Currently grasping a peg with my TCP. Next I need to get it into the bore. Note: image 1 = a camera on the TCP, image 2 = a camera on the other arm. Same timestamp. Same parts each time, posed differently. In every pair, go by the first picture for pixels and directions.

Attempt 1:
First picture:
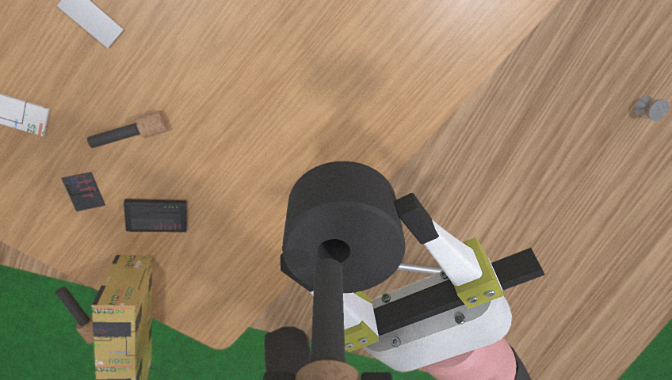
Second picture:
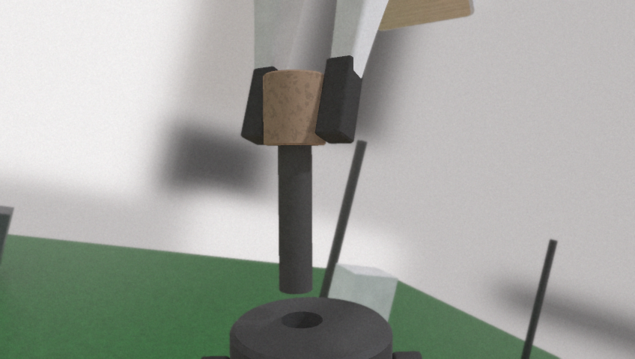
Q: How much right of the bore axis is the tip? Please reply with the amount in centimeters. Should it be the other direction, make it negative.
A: -0.2
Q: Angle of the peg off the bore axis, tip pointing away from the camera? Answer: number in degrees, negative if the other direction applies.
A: 0
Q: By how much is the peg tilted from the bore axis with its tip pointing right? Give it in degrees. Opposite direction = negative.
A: 0
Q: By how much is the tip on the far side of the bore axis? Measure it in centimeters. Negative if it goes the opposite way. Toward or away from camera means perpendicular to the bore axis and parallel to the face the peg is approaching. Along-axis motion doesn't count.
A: 0.0
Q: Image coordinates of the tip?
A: x=328, y=268
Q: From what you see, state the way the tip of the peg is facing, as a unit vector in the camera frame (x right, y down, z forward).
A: [0.00, -0.57, 0.82]

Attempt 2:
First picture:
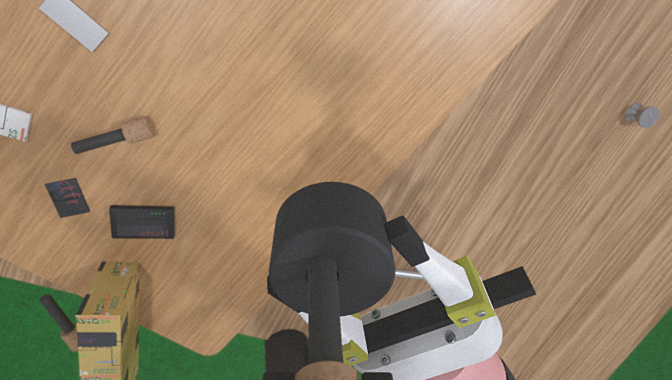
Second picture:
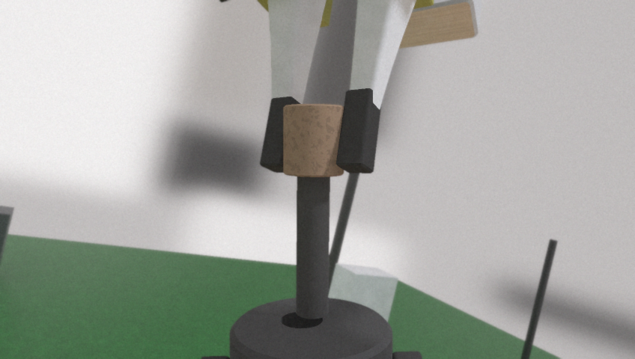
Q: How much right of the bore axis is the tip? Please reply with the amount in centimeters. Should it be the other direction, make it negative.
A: 0.0
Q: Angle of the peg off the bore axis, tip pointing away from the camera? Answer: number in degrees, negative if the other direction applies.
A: -1
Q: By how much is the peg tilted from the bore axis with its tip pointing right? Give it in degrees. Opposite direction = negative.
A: -2
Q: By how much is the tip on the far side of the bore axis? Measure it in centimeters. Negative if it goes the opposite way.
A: -0.6
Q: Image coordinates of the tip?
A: x=322, y=265
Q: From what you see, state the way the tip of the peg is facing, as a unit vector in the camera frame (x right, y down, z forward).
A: [-0.05, -0.59, 0.80]

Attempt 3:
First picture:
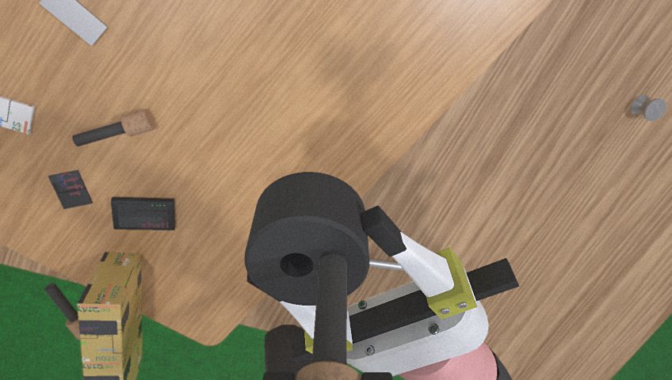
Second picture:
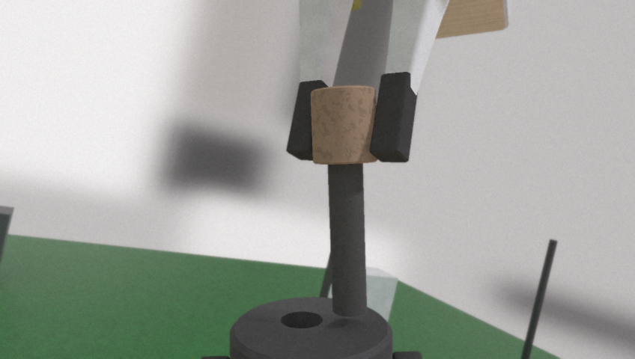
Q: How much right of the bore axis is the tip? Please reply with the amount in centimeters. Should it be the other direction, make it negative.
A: 1.3
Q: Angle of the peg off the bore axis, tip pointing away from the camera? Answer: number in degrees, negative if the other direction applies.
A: -2
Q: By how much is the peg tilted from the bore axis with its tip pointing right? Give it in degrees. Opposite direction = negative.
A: 1
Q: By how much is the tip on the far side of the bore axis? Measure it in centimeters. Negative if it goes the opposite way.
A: -0.5
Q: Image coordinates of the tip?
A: x=333, y=264
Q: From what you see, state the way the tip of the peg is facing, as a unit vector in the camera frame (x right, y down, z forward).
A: [0.03, -0.61, 0.79]

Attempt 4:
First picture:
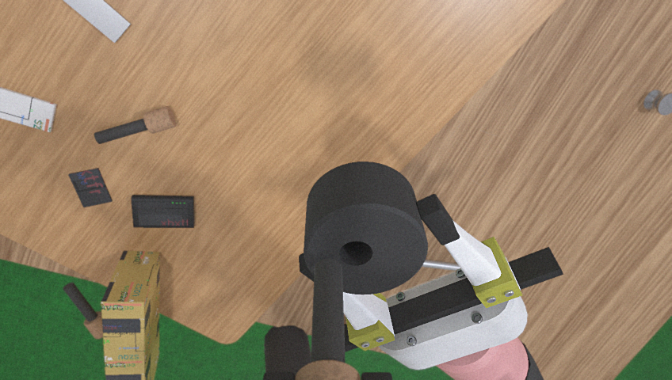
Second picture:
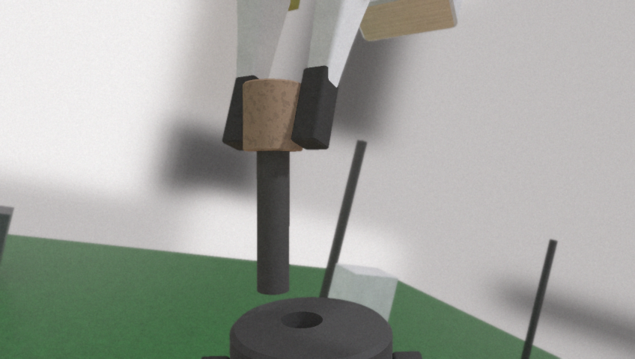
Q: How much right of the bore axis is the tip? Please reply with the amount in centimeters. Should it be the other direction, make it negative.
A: -1.0
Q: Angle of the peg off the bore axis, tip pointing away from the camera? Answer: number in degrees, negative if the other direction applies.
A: 1
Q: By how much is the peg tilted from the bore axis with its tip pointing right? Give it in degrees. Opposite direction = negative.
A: 0
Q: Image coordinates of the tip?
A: x=328, y=268
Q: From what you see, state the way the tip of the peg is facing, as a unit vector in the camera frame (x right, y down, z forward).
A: [0.00, -0.57, 0.82]
